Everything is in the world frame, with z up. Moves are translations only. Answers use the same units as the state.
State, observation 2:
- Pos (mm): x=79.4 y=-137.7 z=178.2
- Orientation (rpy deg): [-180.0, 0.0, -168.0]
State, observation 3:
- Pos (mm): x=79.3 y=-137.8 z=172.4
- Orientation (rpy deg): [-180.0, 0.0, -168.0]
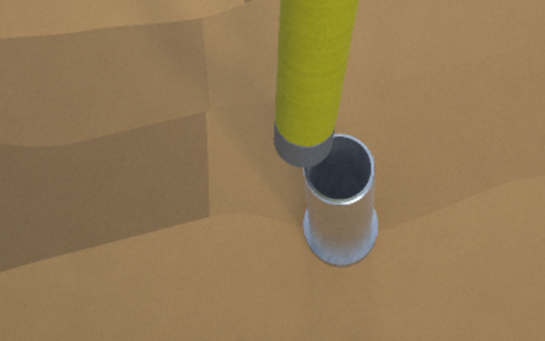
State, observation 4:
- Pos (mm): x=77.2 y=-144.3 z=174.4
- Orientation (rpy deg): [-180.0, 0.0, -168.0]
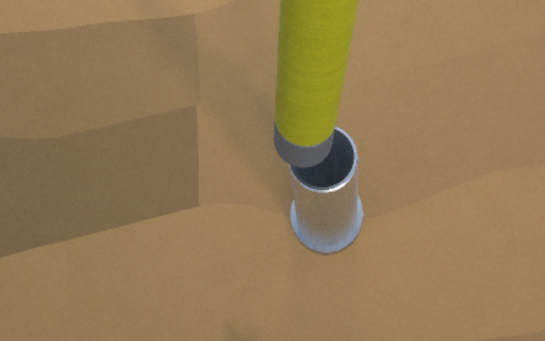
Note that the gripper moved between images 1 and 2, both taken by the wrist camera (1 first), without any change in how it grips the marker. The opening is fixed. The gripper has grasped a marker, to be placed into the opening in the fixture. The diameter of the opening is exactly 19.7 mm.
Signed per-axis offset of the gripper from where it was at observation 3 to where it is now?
x=-2.1 y=-6.5 z=2.0
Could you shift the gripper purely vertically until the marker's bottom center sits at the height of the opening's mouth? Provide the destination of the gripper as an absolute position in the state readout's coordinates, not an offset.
x=77.2 y=-144.3 z=168.0
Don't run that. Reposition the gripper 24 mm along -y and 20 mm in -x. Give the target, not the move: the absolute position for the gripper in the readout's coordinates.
x=57.2 y=-168.3 z=174.4
